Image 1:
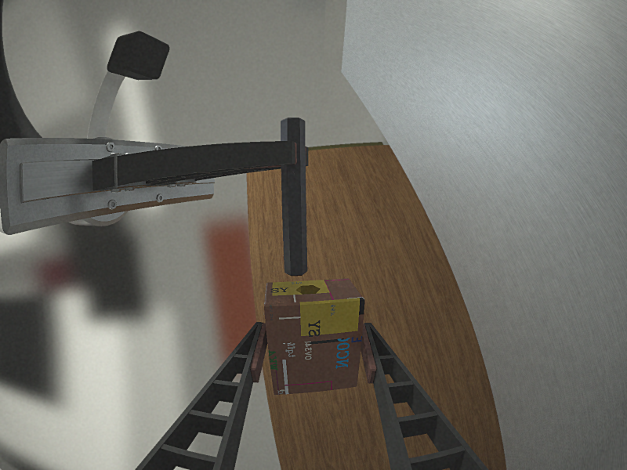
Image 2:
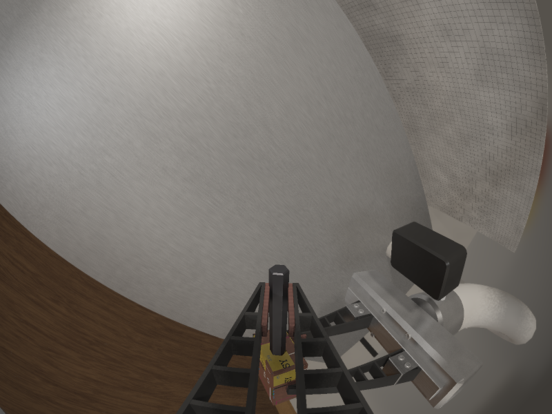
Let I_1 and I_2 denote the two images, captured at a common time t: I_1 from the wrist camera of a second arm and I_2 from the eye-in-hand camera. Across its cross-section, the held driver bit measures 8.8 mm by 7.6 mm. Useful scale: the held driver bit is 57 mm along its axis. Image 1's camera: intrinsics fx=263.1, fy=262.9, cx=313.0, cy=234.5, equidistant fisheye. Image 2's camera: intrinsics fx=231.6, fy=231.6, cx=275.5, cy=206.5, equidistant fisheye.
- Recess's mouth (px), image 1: (308, 289)
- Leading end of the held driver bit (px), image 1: (296, 273)
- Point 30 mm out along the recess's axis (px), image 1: (307, 210)
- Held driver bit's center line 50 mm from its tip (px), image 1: (293, 138)
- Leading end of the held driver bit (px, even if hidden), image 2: (277, 350)
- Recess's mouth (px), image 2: (278, 350)
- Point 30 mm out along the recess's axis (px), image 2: (279, 316)
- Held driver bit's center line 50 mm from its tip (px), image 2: (278, 282)
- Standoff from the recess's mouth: 6.0 mm
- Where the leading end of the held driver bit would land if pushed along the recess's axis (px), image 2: (277, 356)
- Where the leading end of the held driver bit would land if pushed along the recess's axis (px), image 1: (296, 287)

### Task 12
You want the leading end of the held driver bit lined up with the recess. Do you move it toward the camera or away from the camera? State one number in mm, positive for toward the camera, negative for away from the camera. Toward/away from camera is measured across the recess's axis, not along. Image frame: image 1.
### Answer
2.2

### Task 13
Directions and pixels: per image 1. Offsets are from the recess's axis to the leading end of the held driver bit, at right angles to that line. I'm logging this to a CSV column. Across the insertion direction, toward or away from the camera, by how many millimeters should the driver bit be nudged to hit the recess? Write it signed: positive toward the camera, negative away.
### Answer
2.2

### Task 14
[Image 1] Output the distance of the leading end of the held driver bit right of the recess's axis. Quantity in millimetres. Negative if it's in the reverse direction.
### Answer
-4.4

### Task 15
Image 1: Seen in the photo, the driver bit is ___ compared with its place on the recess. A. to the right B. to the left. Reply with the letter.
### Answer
B

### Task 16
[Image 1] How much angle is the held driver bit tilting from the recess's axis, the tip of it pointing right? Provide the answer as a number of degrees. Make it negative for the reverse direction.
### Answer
0

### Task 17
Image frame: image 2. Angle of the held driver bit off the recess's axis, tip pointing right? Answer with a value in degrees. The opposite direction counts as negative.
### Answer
0
